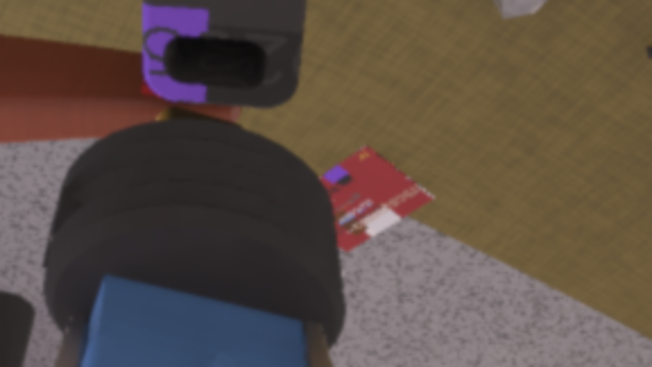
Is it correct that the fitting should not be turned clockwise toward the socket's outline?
Yes
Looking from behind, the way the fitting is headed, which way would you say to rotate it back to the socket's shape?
Counterclockwise.
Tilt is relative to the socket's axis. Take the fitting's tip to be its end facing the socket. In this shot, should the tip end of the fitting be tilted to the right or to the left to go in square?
It should be tilted to the right.
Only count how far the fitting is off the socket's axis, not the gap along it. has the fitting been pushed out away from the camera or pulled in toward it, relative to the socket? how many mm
pushed out away from the camera, 8 mm
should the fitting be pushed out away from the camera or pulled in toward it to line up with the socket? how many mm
pulled in toward the camera, 8 mm
